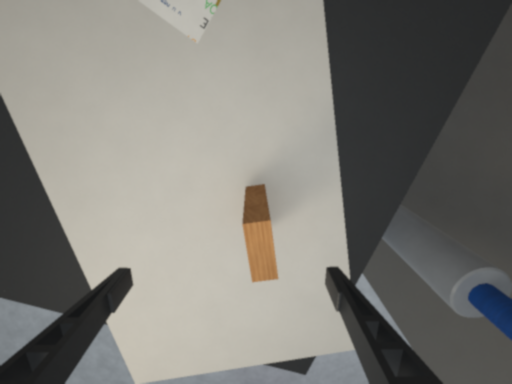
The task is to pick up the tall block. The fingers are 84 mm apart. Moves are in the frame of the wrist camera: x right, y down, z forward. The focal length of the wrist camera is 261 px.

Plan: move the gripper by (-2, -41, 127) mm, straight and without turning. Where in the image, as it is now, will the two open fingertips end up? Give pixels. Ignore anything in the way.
(195, 187) and (286, 187)

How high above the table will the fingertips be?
106 mm

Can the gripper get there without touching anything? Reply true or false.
true
